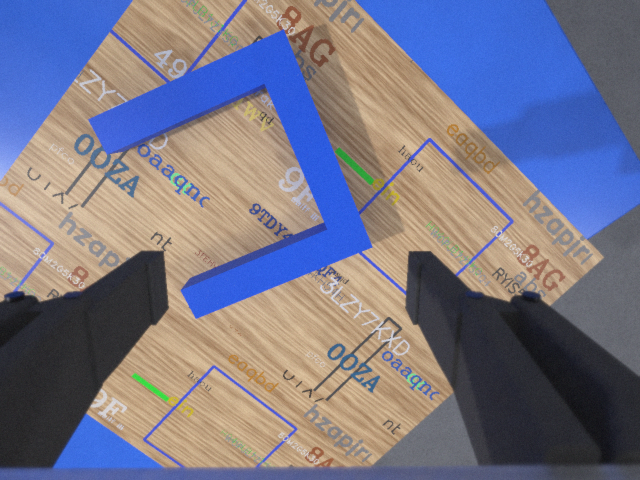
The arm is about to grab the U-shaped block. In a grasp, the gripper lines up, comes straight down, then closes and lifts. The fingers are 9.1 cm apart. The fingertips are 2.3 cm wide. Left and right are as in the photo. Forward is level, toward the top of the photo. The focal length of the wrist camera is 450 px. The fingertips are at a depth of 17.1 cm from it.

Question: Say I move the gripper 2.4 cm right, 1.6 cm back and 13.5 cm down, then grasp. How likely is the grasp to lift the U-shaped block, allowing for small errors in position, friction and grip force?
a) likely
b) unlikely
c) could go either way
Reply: c

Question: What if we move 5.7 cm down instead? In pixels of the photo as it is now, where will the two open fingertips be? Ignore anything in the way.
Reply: [202, 240] and [384, 240]

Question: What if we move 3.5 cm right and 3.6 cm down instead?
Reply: [267, 252] and [465, 252]

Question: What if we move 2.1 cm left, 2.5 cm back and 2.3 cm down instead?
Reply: [141, 315] and [347, 315]

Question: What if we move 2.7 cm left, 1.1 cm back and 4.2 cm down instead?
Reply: [139, 271] and [331, 271]

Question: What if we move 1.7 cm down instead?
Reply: [179, 265] and [398, 266]

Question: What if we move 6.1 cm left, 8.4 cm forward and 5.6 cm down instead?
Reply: [51, 60] and [255, 61]

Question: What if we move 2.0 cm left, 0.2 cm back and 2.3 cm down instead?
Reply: [137, 265] and [349, 265]

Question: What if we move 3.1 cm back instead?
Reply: [173, 354] and [402, 353]
